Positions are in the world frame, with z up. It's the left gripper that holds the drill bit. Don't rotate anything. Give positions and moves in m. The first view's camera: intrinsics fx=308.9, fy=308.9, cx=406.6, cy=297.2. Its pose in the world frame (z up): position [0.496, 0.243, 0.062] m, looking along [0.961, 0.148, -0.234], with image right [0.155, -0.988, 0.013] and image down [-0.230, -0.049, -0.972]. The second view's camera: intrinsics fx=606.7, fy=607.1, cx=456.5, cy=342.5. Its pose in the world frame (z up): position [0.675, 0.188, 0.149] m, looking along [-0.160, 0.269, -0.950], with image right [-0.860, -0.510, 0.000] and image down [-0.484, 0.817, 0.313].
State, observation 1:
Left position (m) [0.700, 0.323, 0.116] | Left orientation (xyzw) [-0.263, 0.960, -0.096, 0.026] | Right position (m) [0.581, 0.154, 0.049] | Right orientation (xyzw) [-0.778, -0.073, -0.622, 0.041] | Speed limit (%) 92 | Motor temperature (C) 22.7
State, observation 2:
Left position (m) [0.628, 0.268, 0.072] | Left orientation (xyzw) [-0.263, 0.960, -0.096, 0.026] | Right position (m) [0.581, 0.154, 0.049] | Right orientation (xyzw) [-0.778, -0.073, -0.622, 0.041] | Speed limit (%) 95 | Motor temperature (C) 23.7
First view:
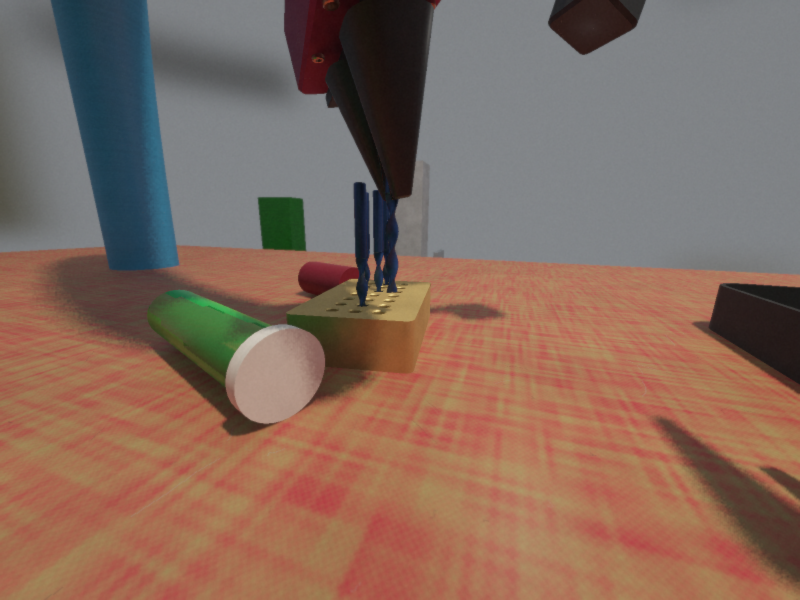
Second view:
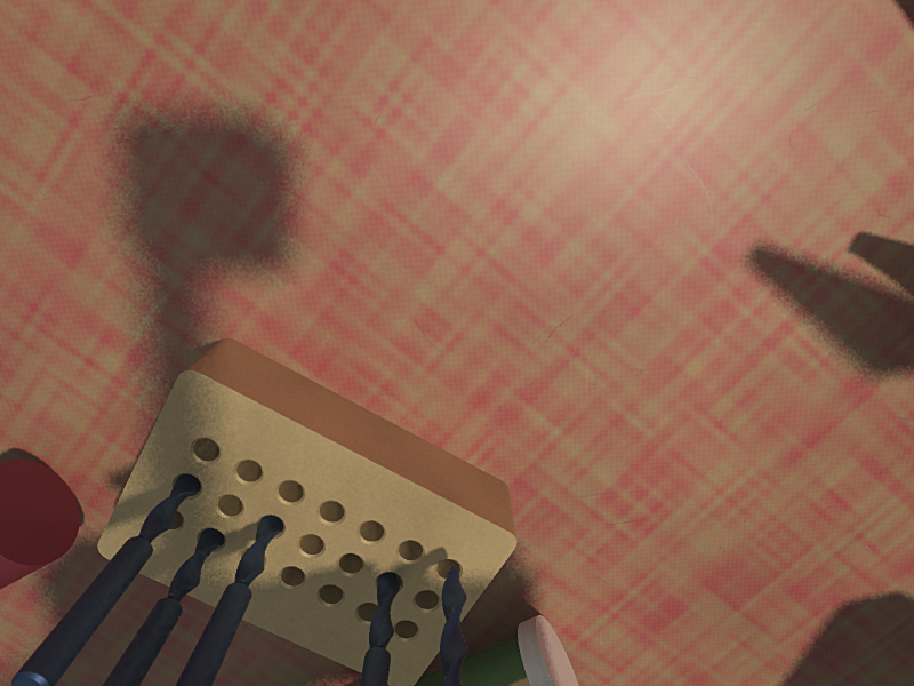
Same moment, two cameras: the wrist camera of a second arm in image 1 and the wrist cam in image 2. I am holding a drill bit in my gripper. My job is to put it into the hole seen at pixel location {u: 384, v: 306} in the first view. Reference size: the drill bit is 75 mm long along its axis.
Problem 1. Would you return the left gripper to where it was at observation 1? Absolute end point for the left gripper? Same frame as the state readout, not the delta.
[0.700, 0.323, 0.116]

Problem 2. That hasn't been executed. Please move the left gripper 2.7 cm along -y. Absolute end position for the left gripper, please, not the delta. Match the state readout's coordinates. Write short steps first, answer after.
Now at [0.628, 0.268, 0.072]
Move by [0.000, -0.027, 0.000]
x: 0.628 + 0.000 = 0.628
y: 0.268 - 0.027 = 0.241
z: 0.072 + 0.000 = 0.072
Answer: [0.628, 0.241, 0.072]
